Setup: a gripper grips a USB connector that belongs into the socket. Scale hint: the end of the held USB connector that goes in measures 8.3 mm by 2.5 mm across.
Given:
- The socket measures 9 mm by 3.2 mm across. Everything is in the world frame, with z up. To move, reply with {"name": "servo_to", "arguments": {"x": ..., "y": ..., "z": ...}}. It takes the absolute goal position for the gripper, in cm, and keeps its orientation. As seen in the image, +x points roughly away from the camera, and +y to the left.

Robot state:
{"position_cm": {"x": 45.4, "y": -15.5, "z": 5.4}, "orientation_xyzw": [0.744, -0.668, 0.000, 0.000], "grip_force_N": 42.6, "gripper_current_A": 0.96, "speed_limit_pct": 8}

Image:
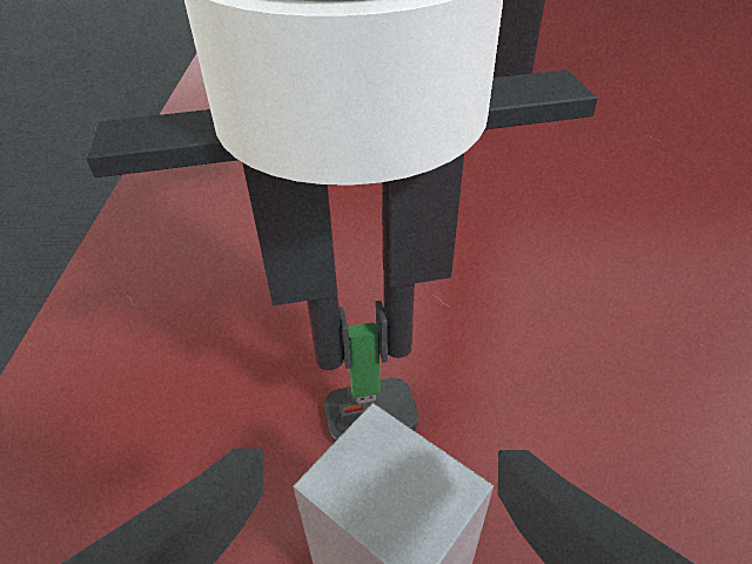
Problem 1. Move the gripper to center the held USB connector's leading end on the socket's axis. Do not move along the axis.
{"name": "servo_to", "arguments": {"x": 45.4, "y": -15.0, "z": 5.4}}
